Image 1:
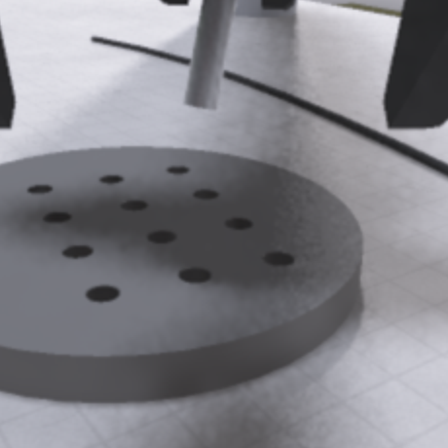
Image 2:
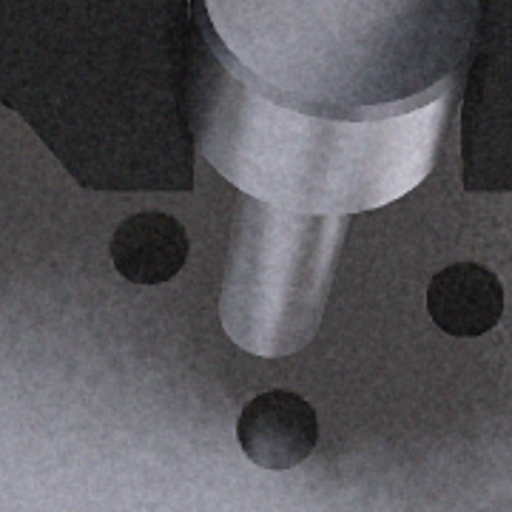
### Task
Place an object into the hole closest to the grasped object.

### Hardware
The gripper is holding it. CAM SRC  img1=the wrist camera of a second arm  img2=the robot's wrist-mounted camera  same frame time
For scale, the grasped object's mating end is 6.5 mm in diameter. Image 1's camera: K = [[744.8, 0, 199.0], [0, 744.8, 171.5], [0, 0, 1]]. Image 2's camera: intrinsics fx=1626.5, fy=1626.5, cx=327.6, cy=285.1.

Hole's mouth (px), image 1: [194, 275]
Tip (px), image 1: [199, 106]
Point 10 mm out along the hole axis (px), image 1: [195, 231]
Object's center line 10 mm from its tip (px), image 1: [209, 53]
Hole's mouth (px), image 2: [277, 428]
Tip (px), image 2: [270, 311]
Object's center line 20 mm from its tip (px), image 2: [309, 136]
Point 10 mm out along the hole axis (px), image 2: [274, 403]
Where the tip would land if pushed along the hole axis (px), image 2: [284, 425]
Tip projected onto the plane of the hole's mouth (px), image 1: [198, 274]

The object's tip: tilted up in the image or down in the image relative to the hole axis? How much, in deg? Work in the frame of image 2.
12° down

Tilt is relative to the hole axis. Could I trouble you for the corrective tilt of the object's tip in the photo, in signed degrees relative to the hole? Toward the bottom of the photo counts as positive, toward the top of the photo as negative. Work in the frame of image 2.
-12°

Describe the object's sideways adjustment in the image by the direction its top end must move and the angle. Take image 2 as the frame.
Left, 8°

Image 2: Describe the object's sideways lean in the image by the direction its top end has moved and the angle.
Right, 8°
